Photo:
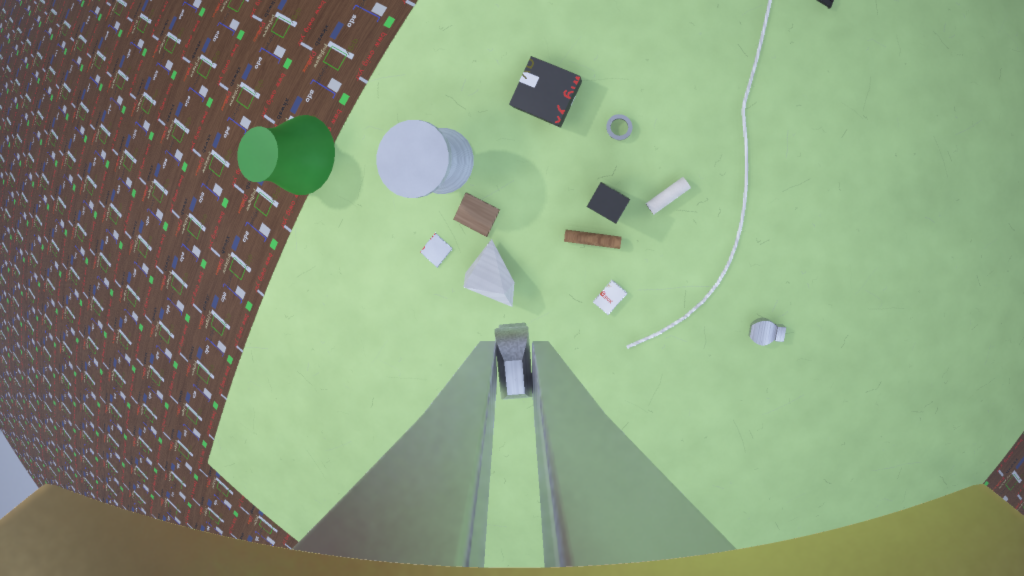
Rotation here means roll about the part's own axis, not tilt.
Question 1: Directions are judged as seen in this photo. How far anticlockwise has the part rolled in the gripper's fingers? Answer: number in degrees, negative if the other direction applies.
+5

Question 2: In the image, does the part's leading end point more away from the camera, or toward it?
Away

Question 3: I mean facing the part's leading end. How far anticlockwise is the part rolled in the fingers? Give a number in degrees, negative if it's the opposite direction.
-5

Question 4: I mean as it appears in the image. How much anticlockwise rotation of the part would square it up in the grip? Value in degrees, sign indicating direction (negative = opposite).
-5

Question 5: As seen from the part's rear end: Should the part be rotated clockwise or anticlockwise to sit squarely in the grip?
Clockwise
